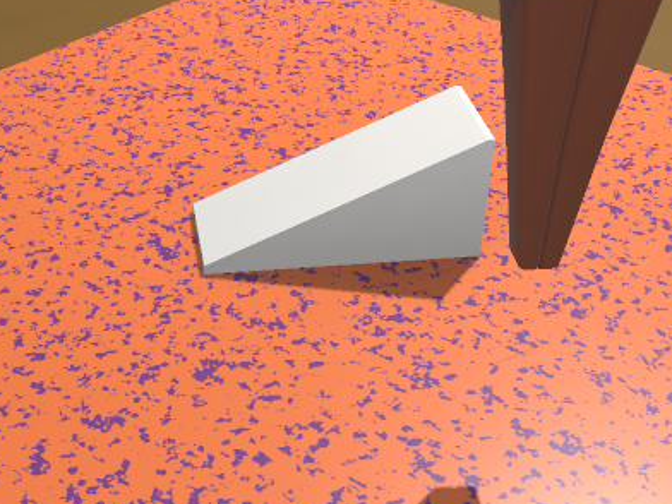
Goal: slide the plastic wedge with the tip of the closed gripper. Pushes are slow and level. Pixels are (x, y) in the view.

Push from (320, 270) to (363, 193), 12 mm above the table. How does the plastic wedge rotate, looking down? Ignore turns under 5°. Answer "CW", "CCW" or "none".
CW
